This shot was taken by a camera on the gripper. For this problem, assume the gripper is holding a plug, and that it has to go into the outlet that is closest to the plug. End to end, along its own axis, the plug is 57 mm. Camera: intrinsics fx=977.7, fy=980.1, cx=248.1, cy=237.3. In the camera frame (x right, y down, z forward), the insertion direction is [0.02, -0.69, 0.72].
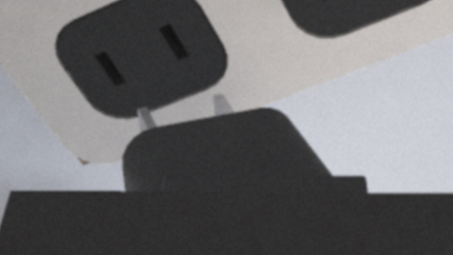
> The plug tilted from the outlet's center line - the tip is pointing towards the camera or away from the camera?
Away
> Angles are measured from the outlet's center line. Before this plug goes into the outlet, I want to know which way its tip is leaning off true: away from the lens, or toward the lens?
Away from the lens
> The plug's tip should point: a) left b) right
b
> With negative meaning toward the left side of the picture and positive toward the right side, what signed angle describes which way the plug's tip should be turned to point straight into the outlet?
+17°
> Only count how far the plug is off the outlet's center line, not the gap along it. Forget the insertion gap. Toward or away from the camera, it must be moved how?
Toward the camera
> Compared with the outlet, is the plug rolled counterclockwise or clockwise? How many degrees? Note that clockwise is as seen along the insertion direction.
Clockwise, 25°
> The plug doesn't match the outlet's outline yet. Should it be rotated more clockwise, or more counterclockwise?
It should be rotated more counterclockwise.
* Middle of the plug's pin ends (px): [181, 117]
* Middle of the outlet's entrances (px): [141, 55]
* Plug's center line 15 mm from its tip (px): [206, 161]
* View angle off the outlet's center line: 34°
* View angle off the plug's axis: 31°
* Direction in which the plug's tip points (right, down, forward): [-0.31, -0.54, 0.78]
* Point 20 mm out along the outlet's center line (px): [129, 127]
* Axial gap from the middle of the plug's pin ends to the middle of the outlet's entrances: 14 mm
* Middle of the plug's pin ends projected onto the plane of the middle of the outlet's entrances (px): [186, 69]
